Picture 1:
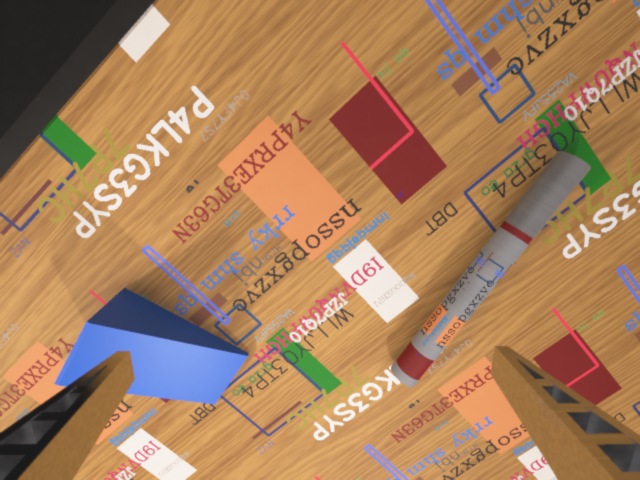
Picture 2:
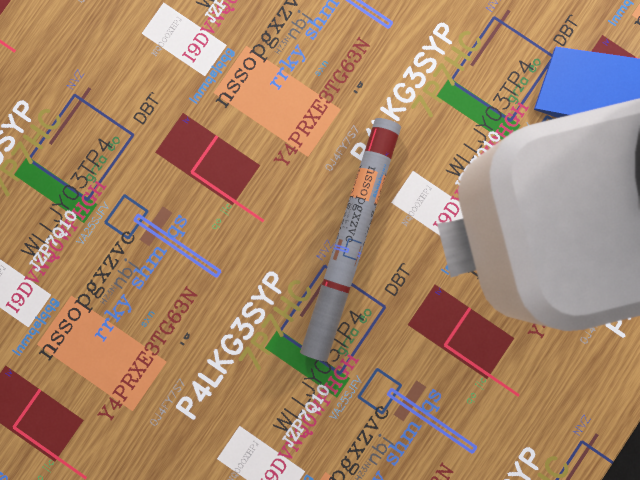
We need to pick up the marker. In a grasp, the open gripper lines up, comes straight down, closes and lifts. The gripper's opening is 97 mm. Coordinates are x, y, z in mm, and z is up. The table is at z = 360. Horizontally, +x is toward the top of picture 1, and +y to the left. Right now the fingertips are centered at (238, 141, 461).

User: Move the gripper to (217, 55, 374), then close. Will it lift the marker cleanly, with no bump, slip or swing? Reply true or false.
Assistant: false

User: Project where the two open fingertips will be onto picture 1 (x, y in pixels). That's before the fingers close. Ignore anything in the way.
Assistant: (388, 292) and (578, 290)

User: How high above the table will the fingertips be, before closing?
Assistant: 14 mm

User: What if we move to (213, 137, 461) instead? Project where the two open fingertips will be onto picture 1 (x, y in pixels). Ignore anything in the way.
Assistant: (161, 439) and (496, 433)
